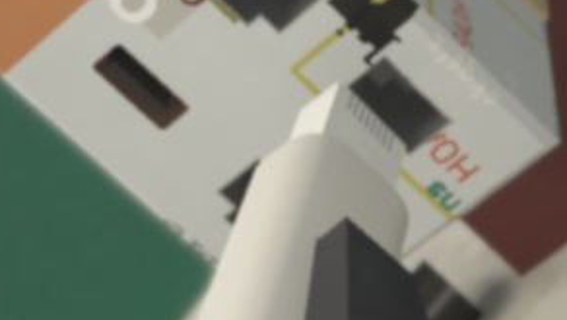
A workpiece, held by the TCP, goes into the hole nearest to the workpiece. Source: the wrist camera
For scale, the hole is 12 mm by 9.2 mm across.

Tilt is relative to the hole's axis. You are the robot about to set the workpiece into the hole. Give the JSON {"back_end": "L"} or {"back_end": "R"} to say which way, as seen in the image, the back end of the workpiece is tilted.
{"back_end": "L"}

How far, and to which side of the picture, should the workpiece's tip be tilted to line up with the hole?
8° to the left

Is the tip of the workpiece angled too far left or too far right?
Too far right

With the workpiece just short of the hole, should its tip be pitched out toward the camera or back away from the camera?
Back away from the camera

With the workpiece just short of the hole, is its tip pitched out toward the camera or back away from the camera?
Out toward the camera

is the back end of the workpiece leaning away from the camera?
yes

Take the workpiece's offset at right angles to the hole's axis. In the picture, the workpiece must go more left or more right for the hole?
More right

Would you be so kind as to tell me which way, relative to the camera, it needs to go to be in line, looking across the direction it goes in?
Away from the camera

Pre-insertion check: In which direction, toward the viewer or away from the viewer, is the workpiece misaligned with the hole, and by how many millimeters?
Toward the viewer, 1 mm
